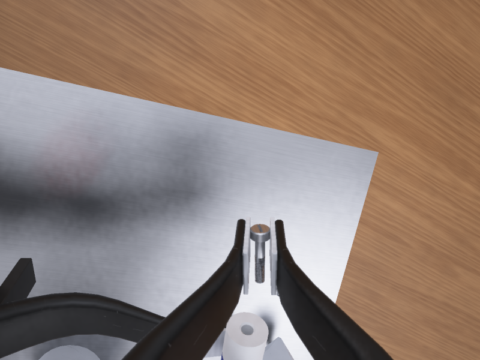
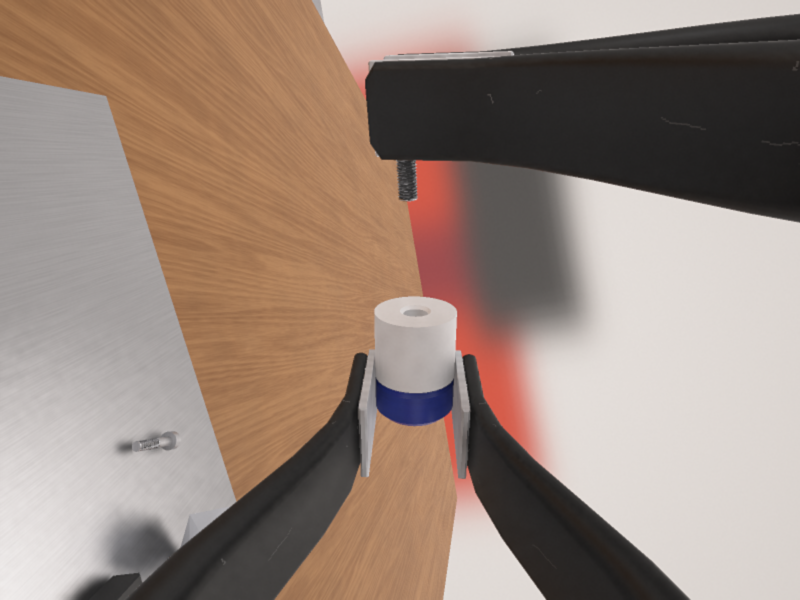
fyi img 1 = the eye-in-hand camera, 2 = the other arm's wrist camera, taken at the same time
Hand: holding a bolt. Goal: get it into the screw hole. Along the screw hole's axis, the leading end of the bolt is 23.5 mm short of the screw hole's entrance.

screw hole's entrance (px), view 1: [247, 328]
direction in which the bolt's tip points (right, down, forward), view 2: [0.05, 0.87, 0.49]
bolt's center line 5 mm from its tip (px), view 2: [406, 173]
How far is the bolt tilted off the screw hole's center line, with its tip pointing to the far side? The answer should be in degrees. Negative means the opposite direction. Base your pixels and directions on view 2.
8
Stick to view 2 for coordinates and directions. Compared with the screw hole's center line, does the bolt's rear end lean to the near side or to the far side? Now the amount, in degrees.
near side, 8°
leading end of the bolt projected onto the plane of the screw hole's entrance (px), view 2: [407, 307]
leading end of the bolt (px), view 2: [408, 198]
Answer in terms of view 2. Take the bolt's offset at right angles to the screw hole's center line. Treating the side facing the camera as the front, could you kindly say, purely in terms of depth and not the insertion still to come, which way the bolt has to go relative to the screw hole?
Toward the front
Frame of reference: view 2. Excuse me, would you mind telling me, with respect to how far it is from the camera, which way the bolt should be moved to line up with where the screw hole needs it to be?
Nearer the camera
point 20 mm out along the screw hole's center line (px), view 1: [255, 290]
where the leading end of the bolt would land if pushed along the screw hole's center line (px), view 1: [250, 324]
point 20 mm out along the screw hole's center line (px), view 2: [416, 217]
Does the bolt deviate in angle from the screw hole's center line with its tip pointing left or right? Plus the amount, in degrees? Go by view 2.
right, 3°
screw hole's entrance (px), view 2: [415, 310]
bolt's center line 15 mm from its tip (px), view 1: [260, 247]
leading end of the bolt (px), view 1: [259, 280]
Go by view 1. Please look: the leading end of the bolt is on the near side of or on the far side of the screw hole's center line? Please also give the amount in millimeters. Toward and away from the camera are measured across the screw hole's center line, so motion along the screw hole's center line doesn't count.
far side, 2 mm
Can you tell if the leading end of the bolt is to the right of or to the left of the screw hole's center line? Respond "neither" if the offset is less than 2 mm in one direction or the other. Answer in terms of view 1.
neither
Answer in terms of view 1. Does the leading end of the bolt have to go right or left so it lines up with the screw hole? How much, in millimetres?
left, 1 mm
